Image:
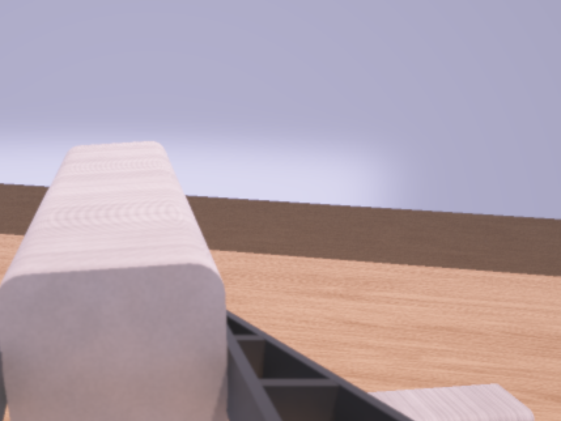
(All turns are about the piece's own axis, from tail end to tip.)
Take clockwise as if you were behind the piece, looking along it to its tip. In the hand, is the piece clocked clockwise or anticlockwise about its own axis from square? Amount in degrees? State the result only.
anticlockwise, 4 deg
